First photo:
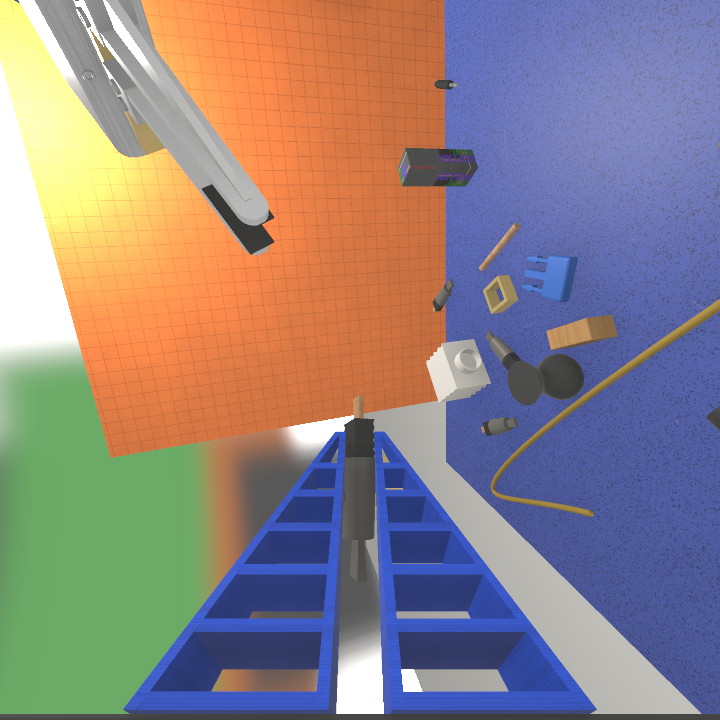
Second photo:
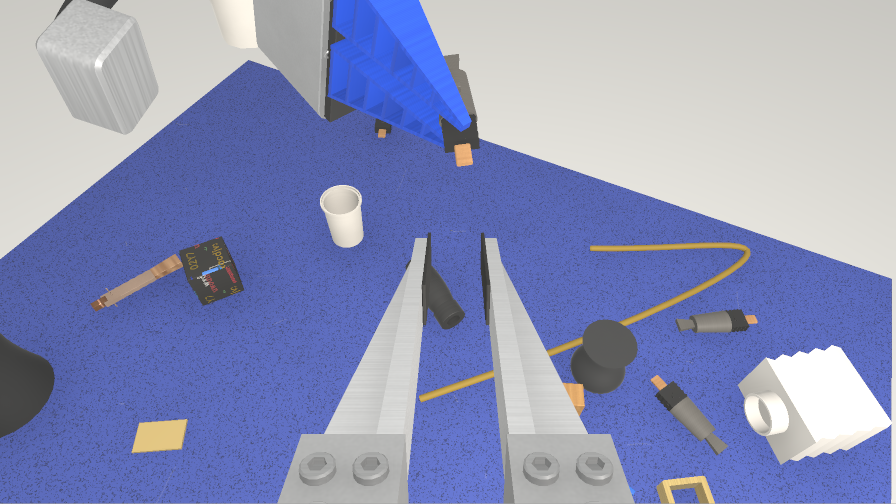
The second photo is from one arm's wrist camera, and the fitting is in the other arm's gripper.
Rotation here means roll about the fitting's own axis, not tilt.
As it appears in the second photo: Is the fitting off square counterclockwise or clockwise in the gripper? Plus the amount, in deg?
18° counterclockwise
